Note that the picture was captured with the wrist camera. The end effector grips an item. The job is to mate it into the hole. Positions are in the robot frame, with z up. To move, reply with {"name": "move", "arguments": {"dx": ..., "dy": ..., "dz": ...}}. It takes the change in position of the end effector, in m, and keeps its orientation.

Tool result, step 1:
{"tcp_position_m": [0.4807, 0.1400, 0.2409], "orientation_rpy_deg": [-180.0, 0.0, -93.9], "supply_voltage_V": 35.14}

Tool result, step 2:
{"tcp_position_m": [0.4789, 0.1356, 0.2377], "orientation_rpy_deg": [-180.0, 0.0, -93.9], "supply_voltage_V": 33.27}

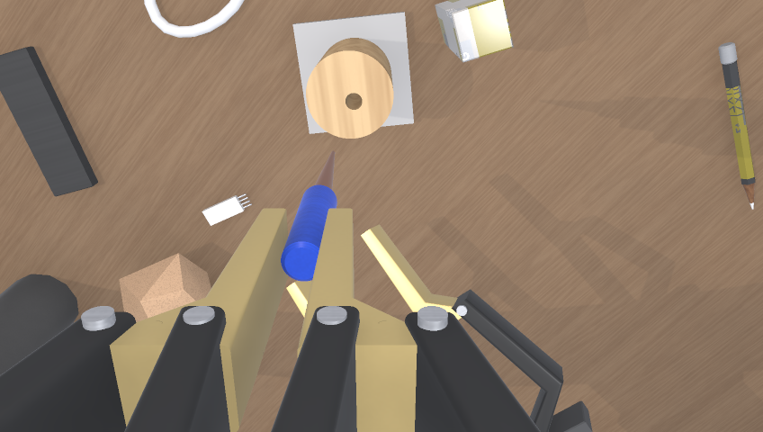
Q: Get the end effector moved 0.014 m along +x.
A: {"name": "move", "arguments": {"dx": 0.0140, "dy": 0.0000, "dz": 0.0000}}
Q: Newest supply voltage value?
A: 33.27 V
